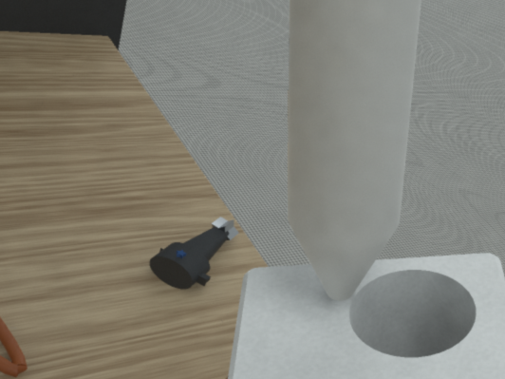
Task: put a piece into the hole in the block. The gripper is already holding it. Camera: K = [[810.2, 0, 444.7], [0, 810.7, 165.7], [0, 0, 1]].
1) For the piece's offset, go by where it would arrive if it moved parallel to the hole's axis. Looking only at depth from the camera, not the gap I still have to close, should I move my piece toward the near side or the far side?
Toward the near side.

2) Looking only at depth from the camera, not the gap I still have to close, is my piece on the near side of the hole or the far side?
It's on the far side.

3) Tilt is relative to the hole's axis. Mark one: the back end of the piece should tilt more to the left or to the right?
left

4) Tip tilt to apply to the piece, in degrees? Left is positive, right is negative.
-6°

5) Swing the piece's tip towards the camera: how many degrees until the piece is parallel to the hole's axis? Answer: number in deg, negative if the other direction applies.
-1

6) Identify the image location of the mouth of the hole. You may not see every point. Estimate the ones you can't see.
[412, 310]

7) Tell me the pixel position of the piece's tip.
[340, 291]

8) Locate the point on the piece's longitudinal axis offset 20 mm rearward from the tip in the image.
[345, 187]

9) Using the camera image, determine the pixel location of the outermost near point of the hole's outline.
[417, 357]

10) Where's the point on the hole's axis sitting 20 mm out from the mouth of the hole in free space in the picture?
[410, 206]

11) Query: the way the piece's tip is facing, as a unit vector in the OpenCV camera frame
[-0.11, 0.85, 0.52]

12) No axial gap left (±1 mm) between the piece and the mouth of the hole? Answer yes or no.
yes

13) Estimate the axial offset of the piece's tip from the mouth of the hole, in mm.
0.4

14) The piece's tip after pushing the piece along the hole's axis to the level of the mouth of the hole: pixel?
[340, 293]
